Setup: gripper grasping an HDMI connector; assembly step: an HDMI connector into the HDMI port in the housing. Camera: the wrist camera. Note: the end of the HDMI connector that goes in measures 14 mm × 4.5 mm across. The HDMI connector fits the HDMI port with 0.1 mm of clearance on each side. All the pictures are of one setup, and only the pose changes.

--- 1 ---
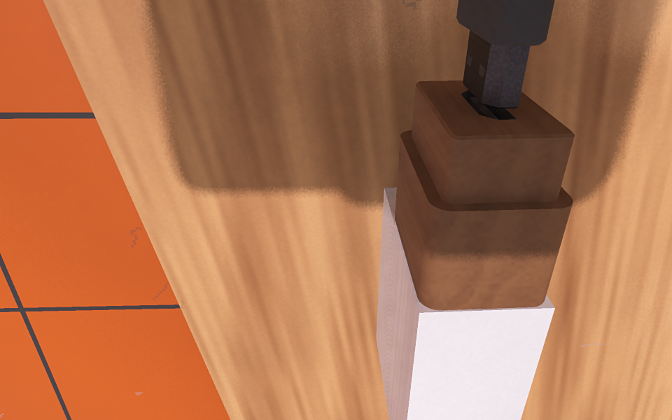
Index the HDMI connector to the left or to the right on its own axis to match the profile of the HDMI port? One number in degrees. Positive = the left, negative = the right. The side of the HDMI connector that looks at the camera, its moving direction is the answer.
0
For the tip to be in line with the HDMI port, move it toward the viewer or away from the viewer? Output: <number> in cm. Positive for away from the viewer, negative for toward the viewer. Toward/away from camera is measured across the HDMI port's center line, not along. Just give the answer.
0.00
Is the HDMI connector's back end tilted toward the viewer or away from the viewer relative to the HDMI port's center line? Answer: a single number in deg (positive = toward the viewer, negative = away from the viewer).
0
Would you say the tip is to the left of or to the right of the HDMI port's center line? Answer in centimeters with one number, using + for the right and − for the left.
0.00
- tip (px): (485,94)
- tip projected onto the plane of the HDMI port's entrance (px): (484,103)
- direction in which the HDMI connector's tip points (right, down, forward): [0.00, 0.86, 0.51]

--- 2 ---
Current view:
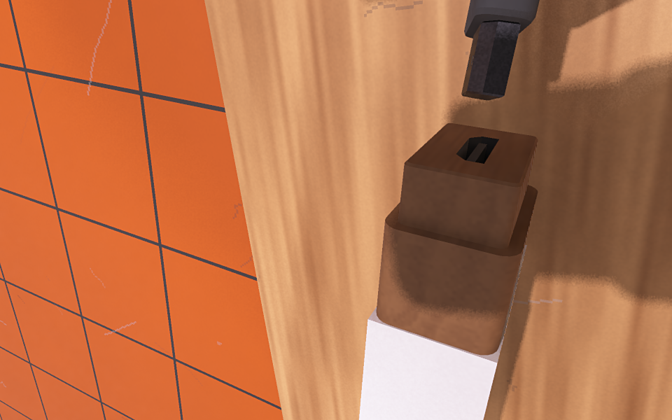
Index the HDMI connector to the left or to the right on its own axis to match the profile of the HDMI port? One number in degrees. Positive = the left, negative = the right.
14
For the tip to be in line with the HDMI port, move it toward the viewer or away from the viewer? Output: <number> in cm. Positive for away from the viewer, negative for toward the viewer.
0.71
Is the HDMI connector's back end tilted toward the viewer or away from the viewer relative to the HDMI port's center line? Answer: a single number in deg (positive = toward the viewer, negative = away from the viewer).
-14
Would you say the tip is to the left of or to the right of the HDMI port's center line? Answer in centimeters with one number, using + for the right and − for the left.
-0.10
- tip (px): (479,96)
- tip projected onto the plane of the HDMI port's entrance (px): (468,161)
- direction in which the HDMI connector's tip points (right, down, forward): [-0.16, 0.96, 0.22]
